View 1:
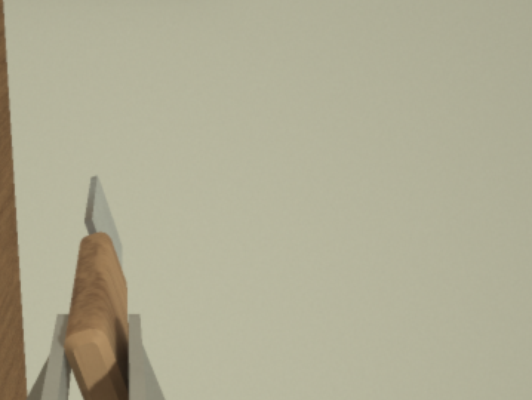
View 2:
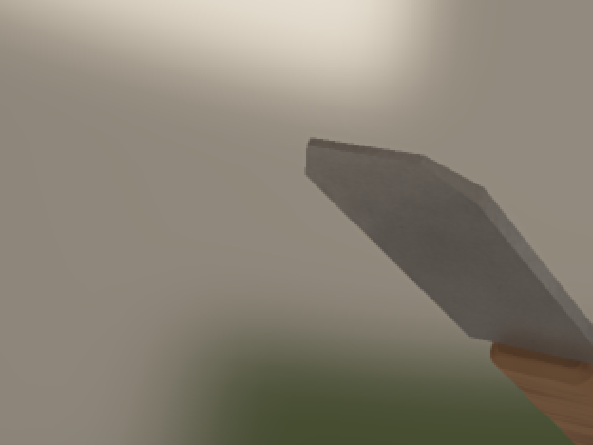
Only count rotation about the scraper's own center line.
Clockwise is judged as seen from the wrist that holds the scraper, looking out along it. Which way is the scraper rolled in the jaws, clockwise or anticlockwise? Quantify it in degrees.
18.6° anticlockwise
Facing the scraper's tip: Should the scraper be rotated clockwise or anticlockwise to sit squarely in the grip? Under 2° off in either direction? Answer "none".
anticlockwise
